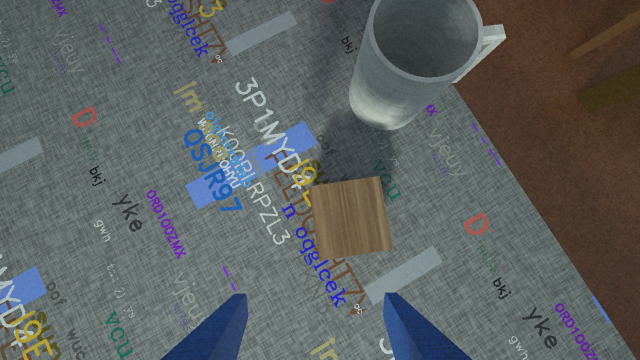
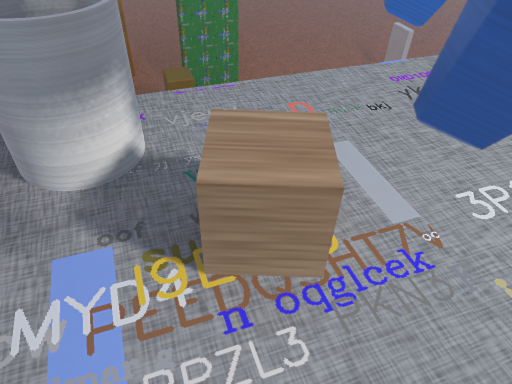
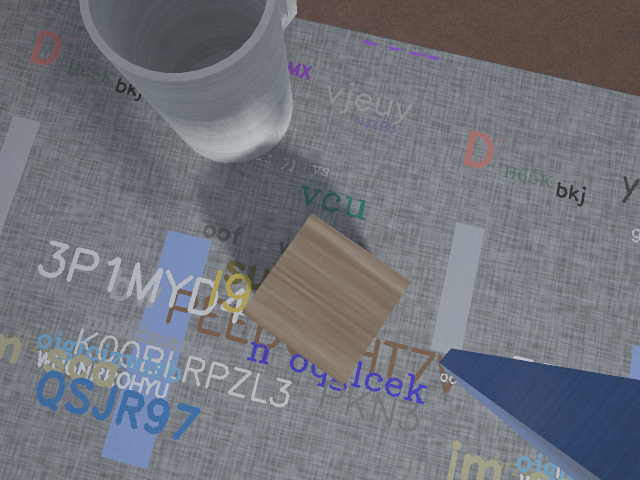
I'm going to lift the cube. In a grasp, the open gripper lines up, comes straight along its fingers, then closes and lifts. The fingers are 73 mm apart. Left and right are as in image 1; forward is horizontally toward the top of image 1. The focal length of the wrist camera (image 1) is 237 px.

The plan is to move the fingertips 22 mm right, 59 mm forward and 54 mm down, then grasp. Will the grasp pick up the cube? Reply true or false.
true
